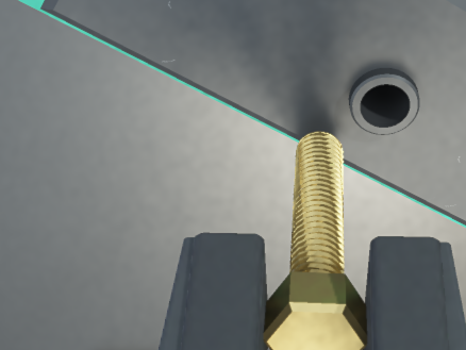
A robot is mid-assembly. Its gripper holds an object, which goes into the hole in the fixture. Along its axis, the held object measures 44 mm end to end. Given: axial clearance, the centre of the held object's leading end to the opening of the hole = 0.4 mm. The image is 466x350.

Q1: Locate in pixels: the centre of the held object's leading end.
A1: (319, 149)
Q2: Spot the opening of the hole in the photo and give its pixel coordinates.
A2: (385, 106)
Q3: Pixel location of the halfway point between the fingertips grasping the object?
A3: (316, 284)
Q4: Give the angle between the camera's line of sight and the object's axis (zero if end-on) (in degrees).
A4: 35
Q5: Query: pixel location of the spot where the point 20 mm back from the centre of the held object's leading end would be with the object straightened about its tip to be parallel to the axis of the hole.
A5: (324, 222)
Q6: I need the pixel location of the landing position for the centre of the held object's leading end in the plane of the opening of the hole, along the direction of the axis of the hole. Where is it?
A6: (319, 148)
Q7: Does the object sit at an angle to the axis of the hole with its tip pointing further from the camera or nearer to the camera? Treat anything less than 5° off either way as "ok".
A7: ok
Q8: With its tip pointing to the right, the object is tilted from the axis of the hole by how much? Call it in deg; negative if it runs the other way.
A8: +3
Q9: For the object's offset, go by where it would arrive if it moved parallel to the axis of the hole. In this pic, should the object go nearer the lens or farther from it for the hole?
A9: Nearer
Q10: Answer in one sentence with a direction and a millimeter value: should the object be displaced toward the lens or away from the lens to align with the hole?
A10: It should be displaced 6.5 mm toward the lens.
